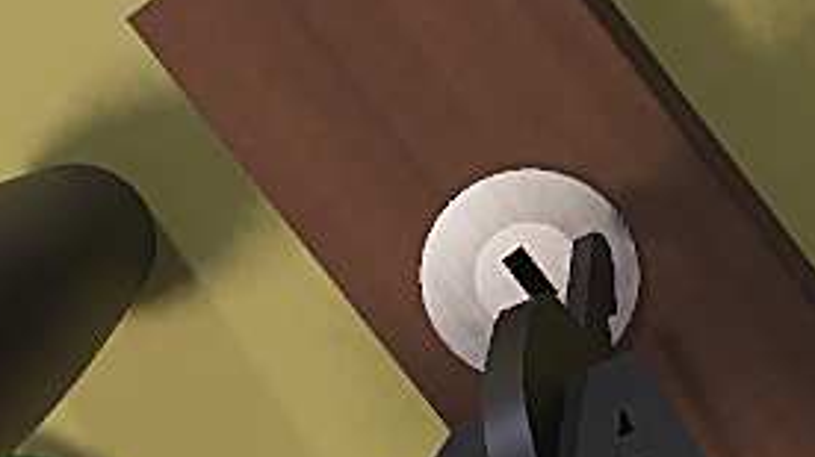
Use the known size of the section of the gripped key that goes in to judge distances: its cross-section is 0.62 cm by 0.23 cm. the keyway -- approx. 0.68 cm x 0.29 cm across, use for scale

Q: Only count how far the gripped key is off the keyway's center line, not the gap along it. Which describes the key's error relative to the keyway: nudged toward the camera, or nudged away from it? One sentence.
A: It's nudged toward the camera.

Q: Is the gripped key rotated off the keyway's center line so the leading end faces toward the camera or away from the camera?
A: toward

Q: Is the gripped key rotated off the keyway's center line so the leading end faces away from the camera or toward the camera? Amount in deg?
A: toward, 10°

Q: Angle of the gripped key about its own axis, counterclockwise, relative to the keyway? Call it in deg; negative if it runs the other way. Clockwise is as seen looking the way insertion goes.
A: -11

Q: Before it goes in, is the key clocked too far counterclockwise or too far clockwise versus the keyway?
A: clockwise
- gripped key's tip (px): (597, 246)
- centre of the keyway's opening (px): (530, 276)
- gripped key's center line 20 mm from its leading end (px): (588, 356)
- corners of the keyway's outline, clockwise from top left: (501, 260), (521, 244), (559, 293), (538, 308)
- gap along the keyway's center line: 6 mm
